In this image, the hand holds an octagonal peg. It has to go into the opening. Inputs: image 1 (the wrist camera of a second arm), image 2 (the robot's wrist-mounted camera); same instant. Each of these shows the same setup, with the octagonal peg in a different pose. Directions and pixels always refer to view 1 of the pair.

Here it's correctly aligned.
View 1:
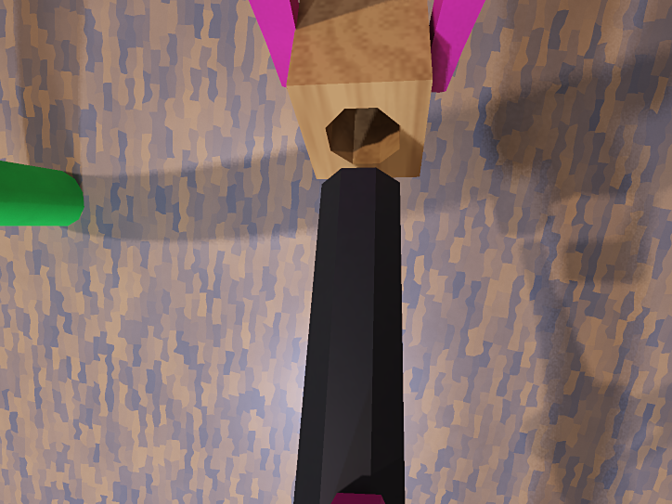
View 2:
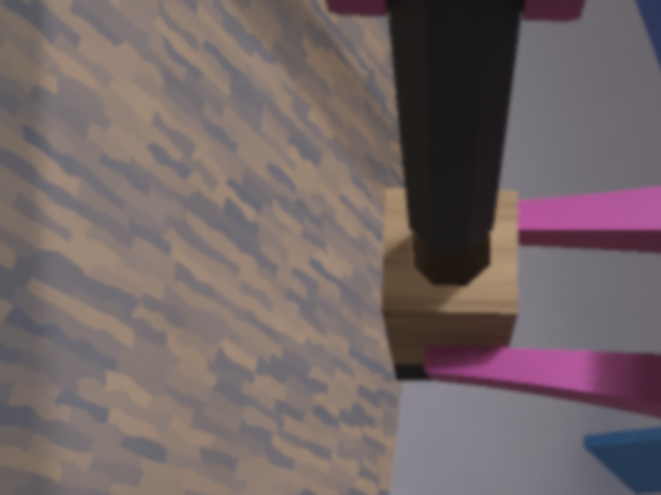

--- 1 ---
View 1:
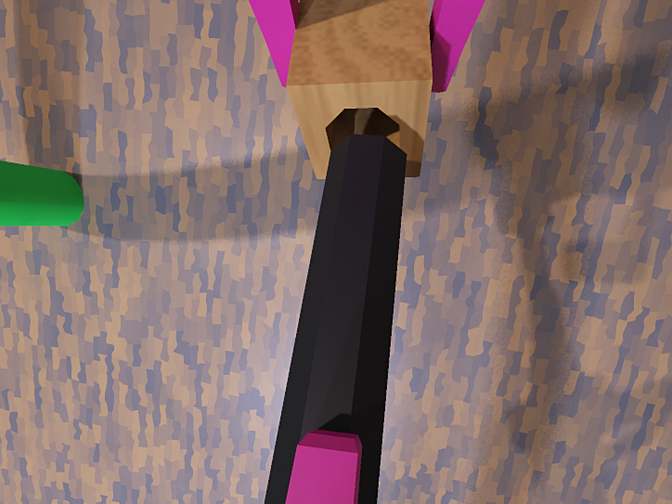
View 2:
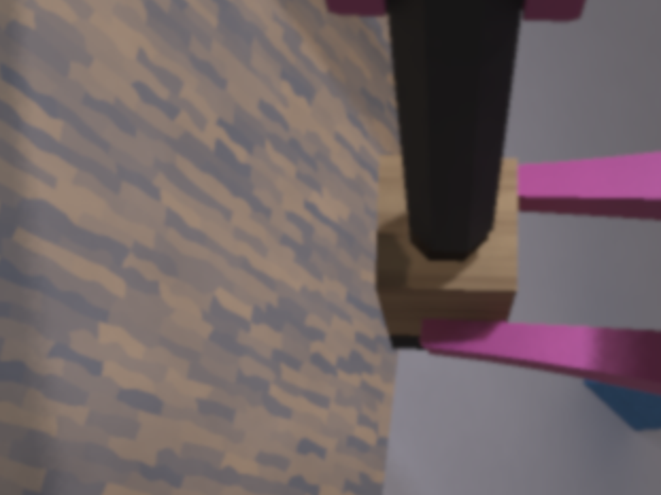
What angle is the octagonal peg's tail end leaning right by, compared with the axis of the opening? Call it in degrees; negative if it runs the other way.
-5
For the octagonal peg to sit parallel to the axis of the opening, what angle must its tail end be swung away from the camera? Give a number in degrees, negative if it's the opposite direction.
-1
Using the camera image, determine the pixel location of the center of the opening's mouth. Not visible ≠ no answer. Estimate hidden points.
(363, 138)
